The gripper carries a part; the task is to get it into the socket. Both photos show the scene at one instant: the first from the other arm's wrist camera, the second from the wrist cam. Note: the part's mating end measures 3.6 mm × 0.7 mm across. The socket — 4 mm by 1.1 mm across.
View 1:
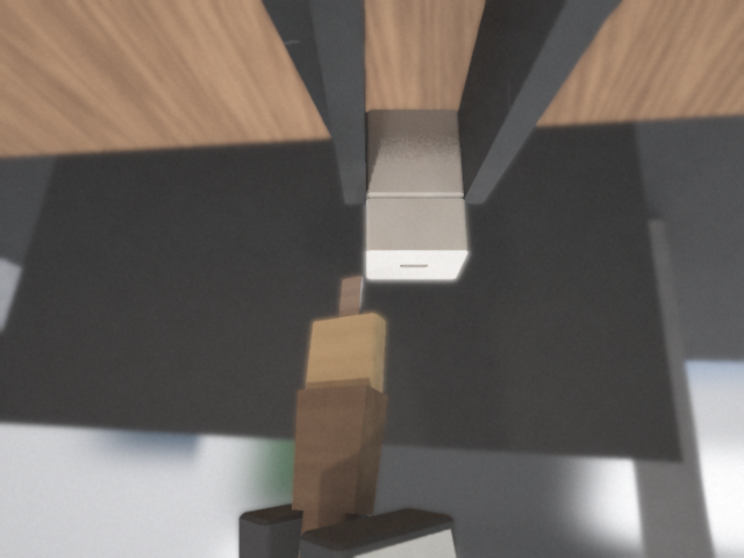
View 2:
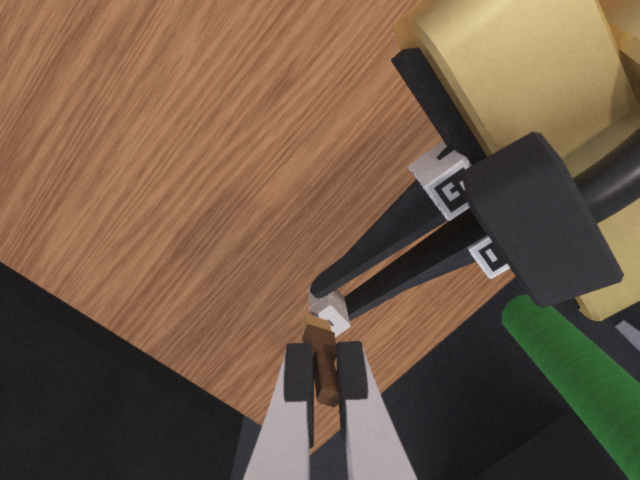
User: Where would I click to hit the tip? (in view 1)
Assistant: (352, 278)
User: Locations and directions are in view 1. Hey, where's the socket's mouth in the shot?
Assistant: (414, 266)
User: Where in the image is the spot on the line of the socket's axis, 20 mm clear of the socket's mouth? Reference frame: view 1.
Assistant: (418, 407)
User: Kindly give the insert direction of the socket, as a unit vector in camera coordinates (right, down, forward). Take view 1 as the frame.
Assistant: [0.00, -0.95, 0.33]
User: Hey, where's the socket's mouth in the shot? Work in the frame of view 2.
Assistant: (330, 323)
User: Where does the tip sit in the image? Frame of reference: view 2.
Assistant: (314, 313)
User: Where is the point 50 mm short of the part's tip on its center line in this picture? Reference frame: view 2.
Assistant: (329, 397)
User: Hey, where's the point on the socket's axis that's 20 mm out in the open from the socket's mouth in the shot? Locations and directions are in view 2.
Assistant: (335, 355)
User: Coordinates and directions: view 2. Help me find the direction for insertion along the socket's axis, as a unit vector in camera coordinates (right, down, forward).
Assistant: [-0.06, -0.39, 0.92]
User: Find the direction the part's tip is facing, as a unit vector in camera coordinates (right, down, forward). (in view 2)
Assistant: [-0.10, -0.28, 0.96]
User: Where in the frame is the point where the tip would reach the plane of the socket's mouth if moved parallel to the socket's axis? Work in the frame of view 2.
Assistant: (314, 311)
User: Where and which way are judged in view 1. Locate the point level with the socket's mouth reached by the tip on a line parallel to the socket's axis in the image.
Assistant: (352, 269)
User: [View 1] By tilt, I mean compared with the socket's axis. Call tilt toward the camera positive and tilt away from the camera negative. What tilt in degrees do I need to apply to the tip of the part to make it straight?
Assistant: +6°
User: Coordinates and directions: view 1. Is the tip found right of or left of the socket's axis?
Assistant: left
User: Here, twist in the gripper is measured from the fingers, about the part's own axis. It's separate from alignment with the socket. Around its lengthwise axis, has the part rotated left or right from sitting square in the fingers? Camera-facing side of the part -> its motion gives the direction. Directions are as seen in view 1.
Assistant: right
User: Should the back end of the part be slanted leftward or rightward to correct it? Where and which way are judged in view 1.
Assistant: It should be slanted rightward.
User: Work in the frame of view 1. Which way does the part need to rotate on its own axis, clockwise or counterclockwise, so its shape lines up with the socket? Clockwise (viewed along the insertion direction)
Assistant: clockwise
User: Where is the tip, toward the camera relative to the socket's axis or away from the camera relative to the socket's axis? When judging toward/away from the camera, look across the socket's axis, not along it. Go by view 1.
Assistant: away
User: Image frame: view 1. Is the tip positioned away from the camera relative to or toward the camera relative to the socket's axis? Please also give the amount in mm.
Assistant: away, 1.1 mm
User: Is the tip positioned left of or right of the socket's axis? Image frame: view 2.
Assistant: left
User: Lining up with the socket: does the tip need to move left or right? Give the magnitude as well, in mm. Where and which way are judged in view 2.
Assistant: right, 6.1 mm
